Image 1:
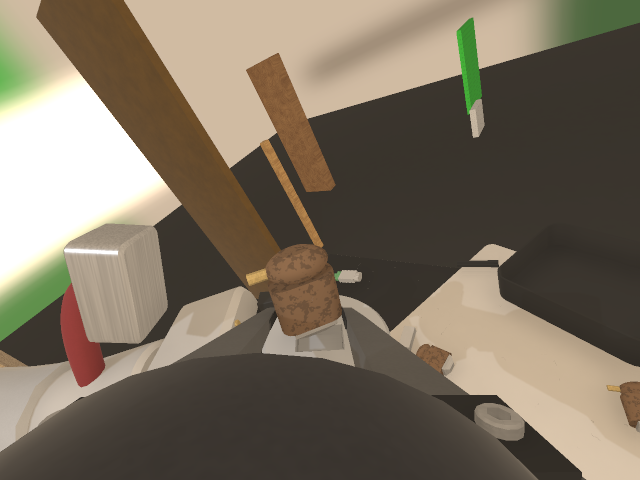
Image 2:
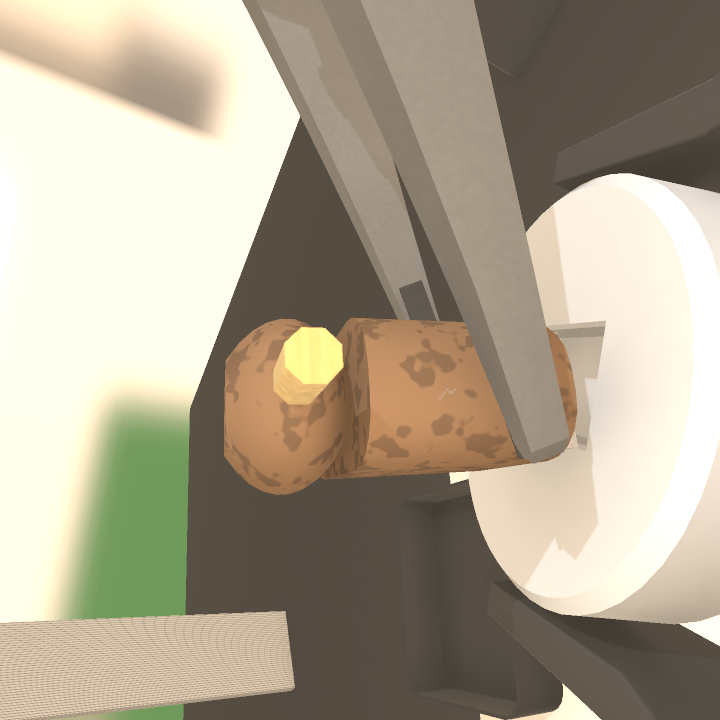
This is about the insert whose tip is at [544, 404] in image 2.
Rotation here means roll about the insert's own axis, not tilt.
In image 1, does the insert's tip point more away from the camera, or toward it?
Away

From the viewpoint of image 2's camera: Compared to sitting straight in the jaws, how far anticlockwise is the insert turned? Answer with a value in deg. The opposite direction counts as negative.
18

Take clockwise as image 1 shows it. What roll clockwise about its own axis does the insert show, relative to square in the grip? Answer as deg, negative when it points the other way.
-18

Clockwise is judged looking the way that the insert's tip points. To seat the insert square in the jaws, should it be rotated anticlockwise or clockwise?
Clockwise

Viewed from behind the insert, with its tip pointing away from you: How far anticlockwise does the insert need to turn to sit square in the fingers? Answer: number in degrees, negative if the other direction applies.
-18
